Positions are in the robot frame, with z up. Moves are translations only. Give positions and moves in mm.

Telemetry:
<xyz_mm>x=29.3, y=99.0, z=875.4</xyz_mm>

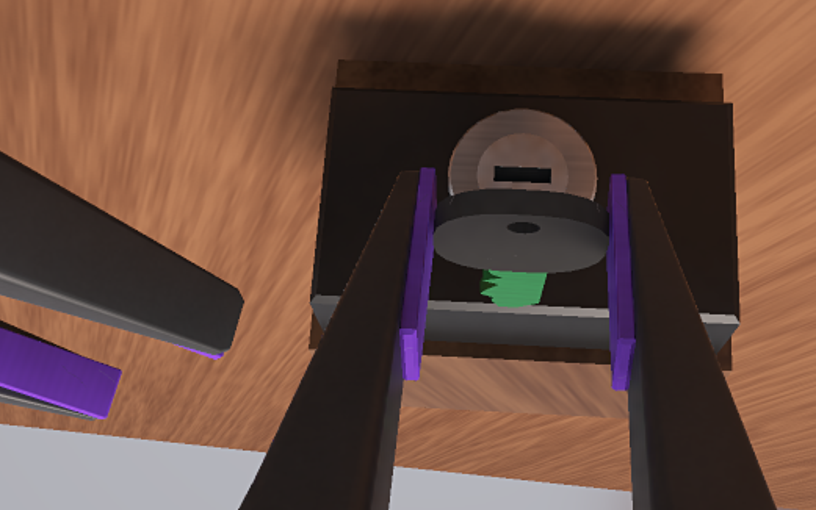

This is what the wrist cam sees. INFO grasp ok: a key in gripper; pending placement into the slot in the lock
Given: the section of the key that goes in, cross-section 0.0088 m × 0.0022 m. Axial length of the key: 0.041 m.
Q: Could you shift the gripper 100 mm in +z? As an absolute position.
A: x=29.3, y=99.0, z=975.4
